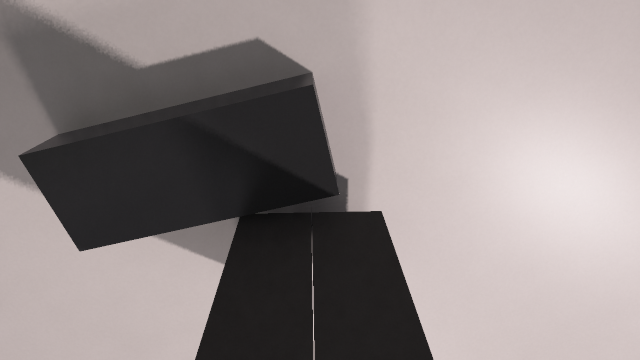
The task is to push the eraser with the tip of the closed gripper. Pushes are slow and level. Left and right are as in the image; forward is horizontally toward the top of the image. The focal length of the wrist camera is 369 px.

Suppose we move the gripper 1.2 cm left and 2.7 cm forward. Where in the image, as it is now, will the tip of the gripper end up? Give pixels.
(245, 137)

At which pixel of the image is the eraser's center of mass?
(193, 163)

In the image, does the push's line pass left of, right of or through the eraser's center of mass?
Right of it

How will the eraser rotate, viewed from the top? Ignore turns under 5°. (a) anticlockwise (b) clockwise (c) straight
a

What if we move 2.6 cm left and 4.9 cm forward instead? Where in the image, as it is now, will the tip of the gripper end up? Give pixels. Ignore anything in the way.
(144, 1)
